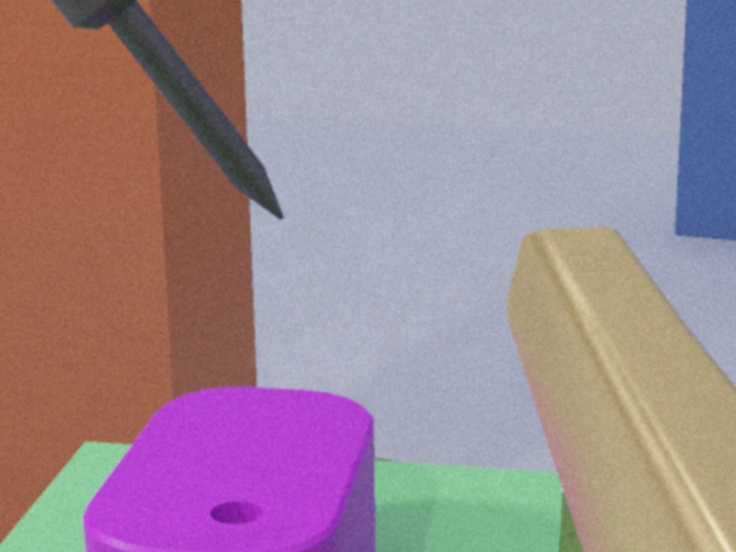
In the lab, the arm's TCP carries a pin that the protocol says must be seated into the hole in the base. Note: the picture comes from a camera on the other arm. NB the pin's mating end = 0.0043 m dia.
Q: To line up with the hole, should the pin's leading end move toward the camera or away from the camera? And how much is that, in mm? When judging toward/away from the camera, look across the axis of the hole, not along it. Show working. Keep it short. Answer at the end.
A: Tip at (282, 218), hole at (236, 512)
Gap along the axis ≈ 38.1 mm
Pushed straight in, it lands at (291, 506)
Its miss has a component of 4.5 px away from the camera
Scale that way ≈ 3.45 px/mm
Offset = 4.5 / 3.45 = 1.3 mm
Answer: toward, 1.3 mm
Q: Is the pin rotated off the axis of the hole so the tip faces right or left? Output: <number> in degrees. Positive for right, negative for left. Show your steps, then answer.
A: Tip at (282, 218)
20 mm back along its center line: (181, 88)
If it were straight, that would be at (276, 52)
The difference has a component of 96.8 px left
At about 8.56 px/mm, that's 96.8 / 8.56 = 11.3 mm
Its top leans asin(11.3 / 20) = 34° that way, so its tip points right
Answer: 34
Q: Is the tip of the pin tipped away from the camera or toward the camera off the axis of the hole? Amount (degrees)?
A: away, 3°
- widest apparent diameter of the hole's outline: 52 px
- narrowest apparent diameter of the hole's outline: 23 px
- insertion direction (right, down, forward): [0.06, 0.96, 0.29]
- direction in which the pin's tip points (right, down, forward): [0.61, 0.75, 0.24]
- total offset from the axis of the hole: 7.2 mm
